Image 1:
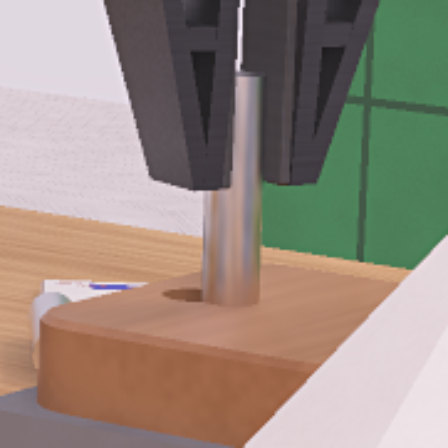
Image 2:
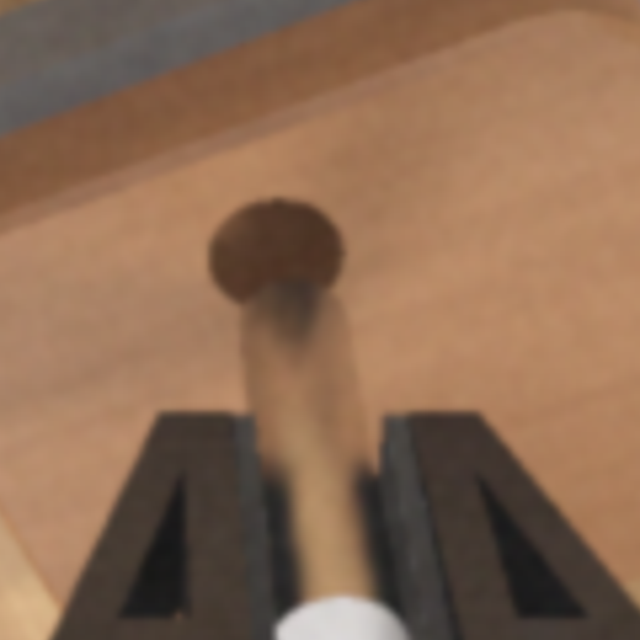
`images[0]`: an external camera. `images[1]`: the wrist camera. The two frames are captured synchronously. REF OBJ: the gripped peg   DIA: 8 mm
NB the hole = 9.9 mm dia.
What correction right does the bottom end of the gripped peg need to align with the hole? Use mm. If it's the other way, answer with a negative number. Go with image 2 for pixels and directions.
-1
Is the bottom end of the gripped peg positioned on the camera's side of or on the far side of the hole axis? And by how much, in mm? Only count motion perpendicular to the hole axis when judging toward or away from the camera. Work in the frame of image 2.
Far side, 6 mm
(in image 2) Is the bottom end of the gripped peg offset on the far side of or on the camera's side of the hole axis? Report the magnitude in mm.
Far side, 6 mm
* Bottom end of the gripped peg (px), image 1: [230, 300]
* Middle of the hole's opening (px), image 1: [197, 295]
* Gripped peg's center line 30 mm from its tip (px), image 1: [237, 83]
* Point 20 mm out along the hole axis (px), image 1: [203, 152]
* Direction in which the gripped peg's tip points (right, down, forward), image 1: [-0.03, 1.00, 0.04]
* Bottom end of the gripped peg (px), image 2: [293, 324]
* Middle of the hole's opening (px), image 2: [276, 256]
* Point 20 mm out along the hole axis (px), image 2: [300, 445]
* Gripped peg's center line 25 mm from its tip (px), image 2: [328, 572]
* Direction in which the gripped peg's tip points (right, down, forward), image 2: [0.00, -0.42, 0.91]
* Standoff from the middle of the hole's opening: 0 mm
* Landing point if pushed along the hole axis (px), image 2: [292, 322]
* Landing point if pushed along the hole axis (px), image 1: [230, 302]
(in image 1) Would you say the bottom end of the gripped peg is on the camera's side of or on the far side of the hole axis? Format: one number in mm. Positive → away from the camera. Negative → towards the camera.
-4
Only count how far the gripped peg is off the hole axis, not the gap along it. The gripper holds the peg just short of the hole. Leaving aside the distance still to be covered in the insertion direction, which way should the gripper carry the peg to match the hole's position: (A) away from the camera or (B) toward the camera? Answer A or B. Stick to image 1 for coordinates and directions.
A
